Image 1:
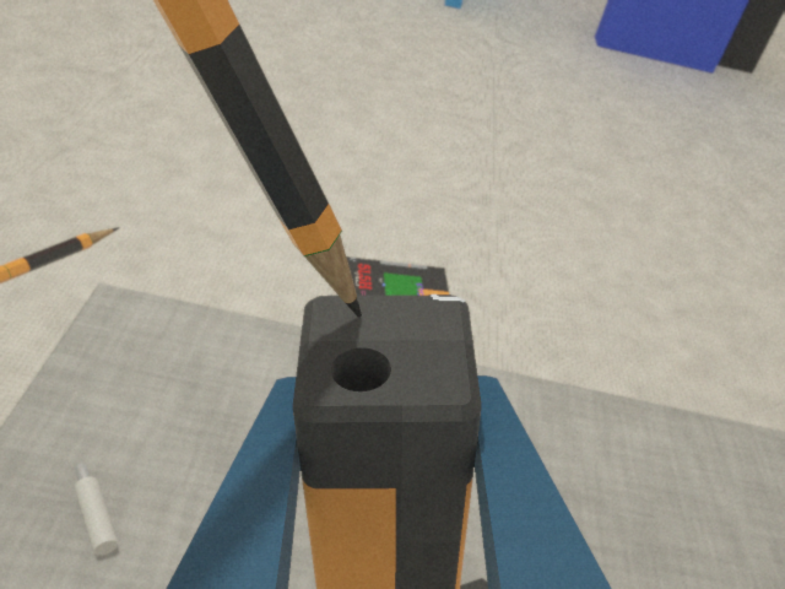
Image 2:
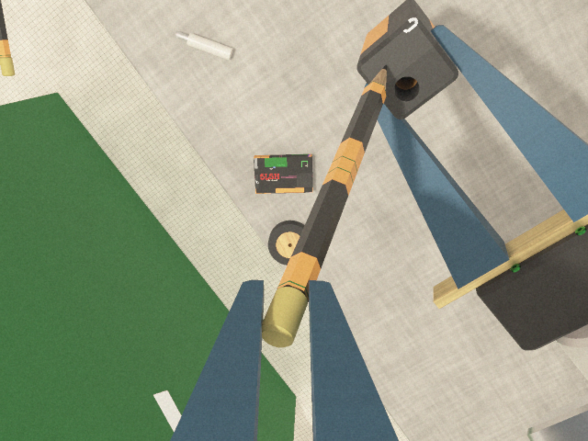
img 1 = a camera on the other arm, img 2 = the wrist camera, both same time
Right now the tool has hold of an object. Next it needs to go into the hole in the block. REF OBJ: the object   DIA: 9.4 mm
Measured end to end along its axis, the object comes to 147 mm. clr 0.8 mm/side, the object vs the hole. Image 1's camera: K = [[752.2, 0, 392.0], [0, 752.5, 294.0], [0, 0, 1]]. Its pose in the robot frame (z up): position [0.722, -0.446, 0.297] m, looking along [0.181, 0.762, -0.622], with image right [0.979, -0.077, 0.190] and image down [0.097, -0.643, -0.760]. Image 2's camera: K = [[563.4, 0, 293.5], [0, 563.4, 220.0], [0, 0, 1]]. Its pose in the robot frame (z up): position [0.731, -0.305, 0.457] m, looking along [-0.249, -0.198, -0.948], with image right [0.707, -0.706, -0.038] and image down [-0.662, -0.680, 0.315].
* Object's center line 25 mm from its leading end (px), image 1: (311, 225)
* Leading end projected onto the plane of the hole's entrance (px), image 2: (386, 65)
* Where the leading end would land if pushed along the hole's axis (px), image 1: (359, 317)

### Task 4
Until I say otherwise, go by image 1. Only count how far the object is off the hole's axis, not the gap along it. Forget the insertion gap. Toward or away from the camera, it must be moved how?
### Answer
Toward the camera

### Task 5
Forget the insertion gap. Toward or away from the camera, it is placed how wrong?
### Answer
Too far away from the camera
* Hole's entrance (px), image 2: (406, 89)
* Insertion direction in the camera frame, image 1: [0.00, 0.75, 0.66]
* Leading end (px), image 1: (359, 315)
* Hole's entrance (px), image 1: (361, 369)

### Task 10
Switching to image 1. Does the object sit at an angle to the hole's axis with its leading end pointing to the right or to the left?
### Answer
Right

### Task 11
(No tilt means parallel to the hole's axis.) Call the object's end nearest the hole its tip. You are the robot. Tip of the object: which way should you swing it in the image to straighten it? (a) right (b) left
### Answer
b

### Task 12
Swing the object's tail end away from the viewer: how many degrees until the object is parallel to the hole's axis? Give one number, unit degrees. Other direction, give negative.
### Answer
6
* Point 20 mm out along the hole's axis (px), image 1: (357, 285)
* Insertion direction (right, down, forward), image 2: [0.16, -0.45, 0.88]
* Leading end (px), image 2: (386, 65)
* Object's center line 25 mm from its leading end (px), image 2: (374, 95)
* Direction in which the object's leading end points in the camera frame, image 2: [0.31, -0.66, 0.68]
